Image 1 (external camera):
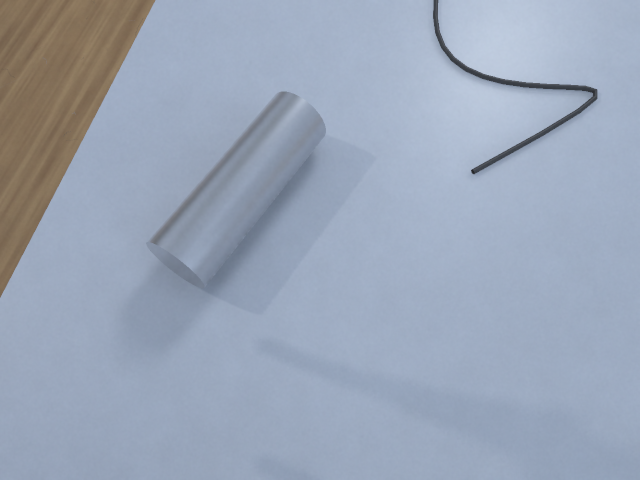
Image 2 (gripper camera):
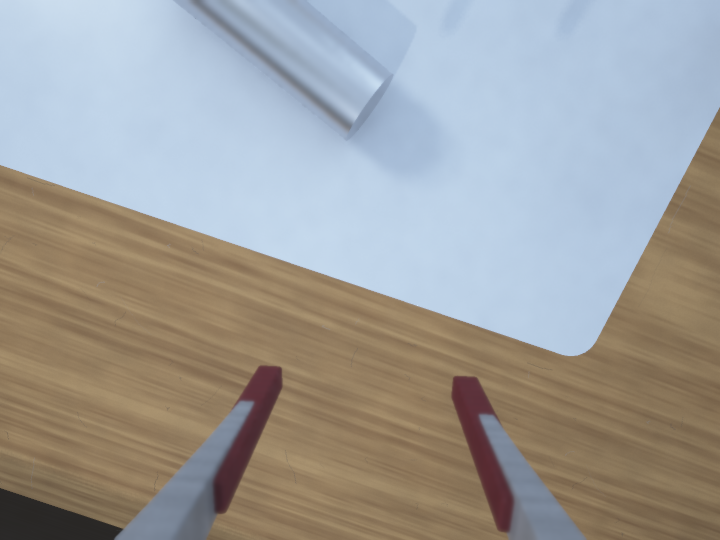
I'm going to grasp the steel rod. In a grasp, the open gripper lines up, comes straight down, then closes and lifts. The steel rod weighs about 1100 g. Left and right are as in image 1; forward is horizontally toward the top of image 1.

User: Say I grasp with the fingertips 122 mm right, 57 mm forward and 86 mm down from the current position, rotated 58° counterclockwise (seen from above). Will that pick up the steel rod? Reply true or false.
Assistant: false
